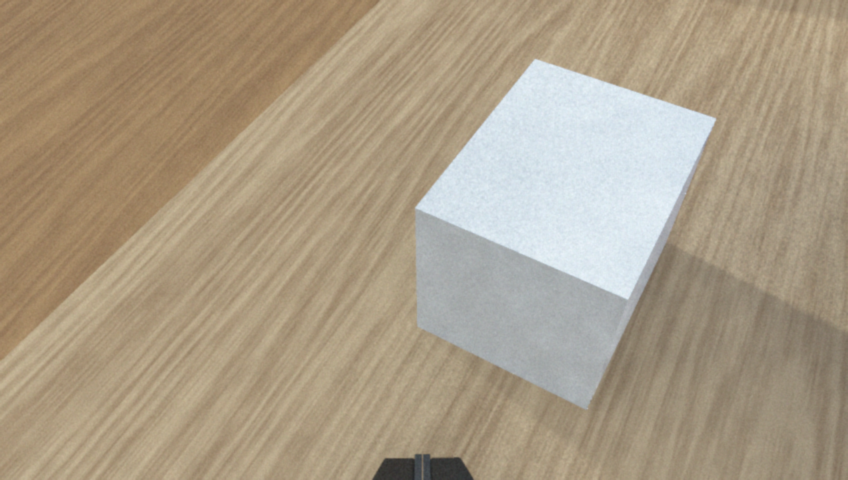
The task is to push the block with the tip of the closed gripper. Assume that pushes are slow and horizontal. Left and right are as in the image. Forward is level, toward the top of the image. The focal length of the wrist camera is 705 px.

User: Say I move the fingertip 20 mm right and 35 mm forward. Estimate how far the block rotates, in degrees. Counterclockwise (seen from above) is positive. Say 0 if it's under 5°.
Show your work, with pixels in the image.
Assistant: The push goes from [422, 478] to [512, 323].
In the image, it goes mostly up.
The center of mass is at [559, 227]. Projected to the push's height, it's at [552, 261].
The push's line passes through the center of mass.
Pushing up, through the center of mass, slides it with almost no turn.
Answer: 0

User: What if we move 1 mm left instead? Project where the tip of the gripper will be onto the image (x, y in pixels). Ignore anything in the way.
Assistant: [417, 478]

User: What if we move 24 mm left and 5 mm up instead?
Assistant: [296, 468]
